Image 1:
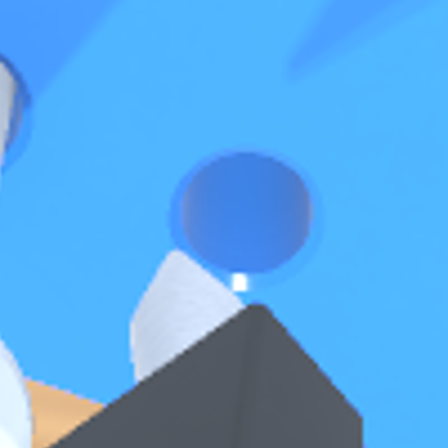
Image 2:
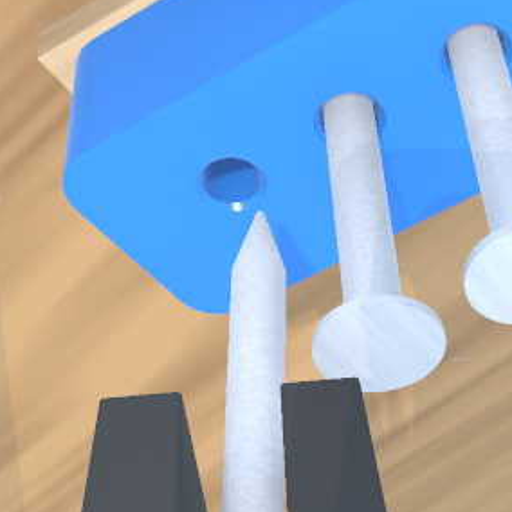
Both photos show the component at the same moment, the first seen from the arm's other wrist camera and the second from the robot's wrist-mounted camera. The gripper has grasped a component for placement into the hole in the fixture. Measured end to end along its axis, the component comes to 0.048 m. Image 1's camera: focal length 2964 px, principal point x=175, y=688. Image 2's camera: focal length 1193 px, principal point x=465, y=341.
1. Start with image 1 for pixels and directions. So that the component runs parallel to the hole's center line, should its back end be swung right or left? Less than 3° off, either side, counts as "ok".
left
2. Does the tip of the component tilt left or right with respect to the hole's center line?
left
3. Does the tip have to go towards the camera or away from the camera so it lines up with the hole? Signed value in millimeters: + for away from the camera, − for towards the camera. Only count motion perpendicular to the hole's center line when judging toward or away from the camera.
1
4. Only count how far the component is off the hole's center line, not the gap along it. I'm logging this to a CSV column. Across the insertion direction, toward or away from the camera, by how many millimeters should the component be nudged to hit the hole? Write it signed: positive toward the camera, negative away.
-1
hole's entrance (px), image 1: x=246, y=219
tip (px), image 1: x=175, y=257
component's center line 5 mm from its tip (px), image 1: x=184, y=304
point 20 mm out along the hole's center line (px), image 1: x=244, y=416
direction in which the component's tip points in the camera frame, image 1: [-0.08, -0.54, 0.84]
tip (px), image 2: x=260, y=213
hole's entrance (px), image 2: x=231, y=184
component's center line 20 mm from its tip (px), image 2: x=256, y=374
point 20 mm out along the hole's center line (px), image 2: x=235, y=322
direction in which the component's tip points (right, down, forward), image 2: [-0.08, -0.80, 0.59]
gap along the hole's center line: 7 mm
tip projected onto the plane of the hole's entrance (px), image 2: x=258, y=169
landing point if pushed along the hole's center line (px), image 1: x=179, y=195
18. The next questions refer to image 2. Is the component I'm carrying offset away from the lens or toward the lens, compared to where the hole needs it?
It's offset toward the lens.
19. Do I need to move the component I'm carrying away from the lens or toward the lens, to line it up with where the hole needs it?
I need to move it away from the lens.
